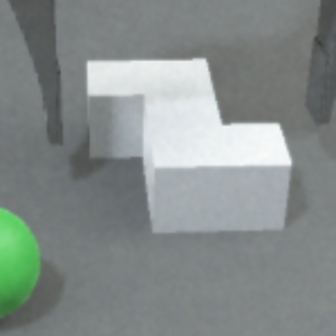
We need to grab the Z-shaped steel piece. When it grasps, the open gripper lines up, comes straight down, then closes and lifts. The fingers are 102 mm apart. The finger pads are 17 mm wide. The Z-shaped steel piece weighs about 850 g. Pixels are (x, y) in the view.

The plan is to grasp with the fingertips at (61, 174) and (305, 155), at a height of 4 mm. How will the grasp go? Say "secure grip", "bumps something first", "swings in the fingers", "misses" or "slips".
secure grip
